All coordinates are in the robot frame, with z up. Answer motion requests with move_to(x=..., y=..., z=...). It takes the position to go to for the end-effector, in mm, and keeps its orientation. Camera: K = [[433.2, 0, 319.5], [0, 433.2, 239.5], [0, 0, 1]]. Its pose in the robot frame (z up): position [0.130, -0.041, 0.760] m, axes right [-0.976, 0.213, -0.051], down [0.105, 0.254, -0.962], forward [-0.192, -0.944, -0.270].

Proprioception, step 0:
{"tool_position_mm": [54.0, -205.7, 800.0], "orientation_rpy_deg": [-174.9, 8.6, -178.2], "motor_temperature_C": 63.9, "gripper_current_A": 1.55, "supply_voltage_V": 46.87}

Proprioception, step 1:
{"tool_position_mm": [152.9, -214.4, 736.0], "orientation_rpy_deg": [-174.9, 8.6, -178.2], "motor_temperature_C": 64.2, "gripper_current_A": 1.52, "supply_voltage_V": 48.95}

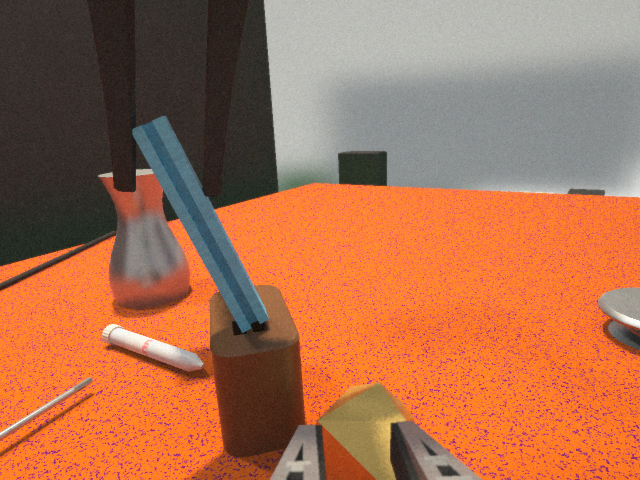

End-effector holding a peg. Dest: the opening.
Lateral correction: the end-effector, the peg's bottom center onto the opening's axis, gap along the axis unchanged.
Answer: move_to(x=155.3, y=-214.5, z=736.0)
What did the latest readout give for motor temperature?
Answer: 64.2 C
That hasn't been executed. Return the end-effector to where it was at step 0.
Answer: move_to(x=54.0, y=-205.7, z=800.0)
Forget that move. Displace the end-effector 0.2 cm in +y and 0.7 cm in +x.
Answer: move_to(x=159.9, y=-212.4, z=736.0)
